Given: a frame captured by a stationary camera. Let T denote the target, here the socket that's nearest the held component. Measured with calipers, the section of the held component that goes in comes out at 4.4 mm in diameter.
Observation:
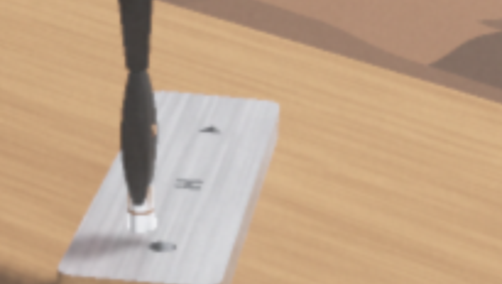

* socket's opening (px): (162, 246)
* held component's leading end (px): (141, 228)
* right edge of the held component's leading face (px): (155, 228)
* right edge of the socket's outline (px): (176, 247)
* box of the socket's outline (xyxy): [147, 241, 176, 252]
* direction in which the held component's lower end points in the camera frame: [-0.04, 0.94, 0.35]
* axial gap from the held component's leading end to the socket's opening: 2.3 mm
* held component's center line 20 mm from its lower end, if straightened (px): (146, 111)
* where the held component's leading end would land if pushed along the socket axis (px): (140, 241)
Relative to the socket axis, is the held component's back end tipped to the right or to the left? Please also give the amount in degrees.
4° left
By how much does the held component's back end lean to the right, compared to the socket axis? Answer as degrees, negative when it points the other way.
-4
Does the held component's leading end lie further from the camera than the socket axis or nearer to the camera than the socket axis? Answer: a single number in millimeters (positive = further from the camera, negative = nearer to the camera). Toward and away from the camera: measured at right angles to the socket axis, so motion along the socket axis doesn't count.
2.1
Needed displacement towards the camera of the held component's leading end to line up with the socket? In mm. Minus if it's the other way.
2.1
